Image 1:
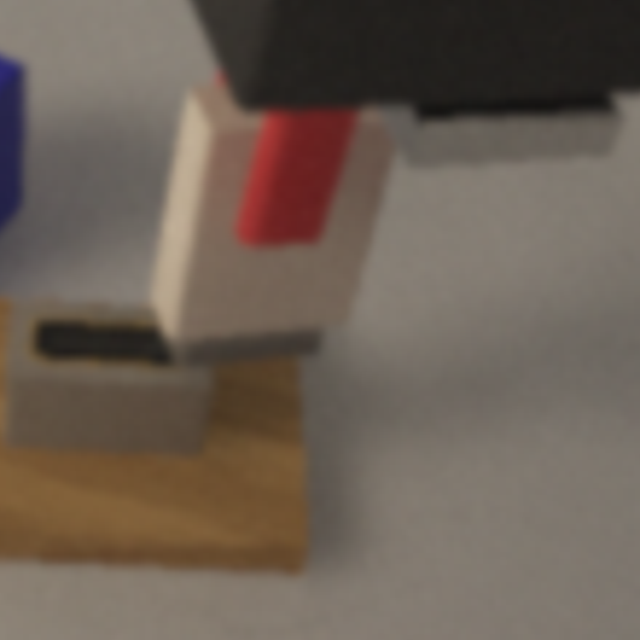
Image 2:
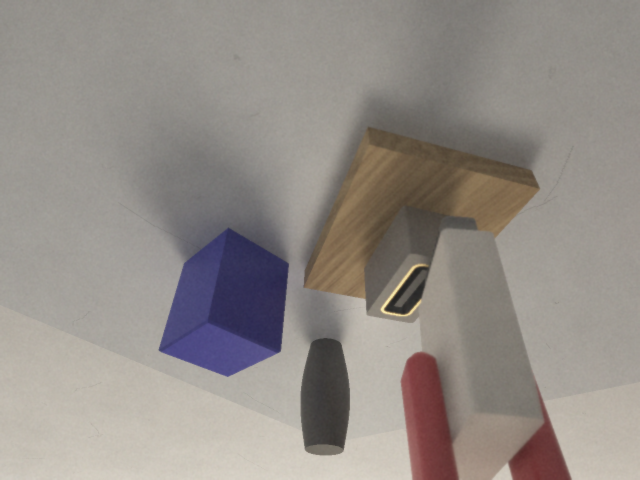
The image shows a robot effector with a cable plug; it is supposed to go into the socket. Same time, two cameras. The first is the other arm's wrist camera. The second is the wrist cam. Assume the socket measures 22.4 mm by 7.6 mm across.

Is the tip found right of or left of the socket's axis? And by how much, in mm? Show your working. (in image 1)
Tip at [243, 344], socket at [110, 342]
Gap along the axis ≈ 1.2 mm
Pushed straight in, it lands at [242, 350]
Its miss has a component of 131.4 px right
Scale that way ≈ 6.98 px/mm
Offset = 131.4 / 6.98 = 18.8 mm
So: 18.8 mm right
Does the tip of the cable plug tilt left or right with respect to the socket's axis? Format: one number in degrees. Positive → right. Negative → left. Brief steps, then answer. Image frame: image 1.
Tip at [243, 344]
10 mm back along its center line: [254, 293]
If it were straight, that would be at [250, 297]
The difference has a component of 3.8 px right
At about 7.16 px/mm, that's 3.8 / 7.16 = 0.5 mm
Its tail end leans asin(0.5 / 10) = 3° that way, so its tip points left
So: -3
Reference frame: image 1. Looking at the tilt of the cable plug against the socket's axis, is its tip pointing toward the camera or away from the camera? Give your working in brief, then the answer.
Tip at [243, 344]
10 mm back along its center line: [254, 293]
If it were straight, that would be at [250, 297]
The difference has a component of 4.9 px away from the camera
At about 5.2 px/mm, that's 4.9 / 5.2 = 0.9 mm
Its tail end leans asin(0.9 / 10) = 5° that way, so its tip points toward the camera
So: toward
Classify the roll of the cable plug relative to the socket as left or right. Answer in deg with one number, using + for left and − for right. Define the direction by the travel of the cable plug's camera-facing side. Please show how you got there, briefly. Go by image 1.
Across its tip, its midline runs from [170, 351] to [314, 337]
Matched to the socket, that would run from [167, 337] to [318, 352]
So it's rolled about 16° right
So: -16
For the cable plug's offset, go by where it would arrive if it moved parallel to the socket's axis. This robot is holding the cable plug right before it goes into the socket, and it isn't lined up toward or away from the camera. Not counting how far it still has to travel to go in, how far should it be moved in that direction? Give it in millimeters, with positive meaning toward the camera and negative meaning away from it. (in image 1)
+1.5 mm
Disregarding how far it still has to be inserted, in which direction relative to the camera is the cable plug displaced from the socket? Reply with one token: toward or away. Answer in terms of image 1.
away
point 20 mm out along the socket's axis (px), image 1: [118, 245]
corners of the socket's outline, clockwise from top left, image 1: [34, 318], [188, 327], [188, 367], [30, 358]
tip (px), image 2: [448, 252]
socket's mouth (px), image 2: [411, 292]
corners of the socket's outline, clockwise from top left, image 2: [417, 264], [445, 270], [406, 315], [381, 311]
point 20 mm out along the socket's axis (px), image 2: [421, 364]
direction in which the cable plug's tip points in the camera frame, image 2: [0.09, -0.70, 0.71]
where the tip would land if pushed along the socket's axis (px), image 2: [447, 248]
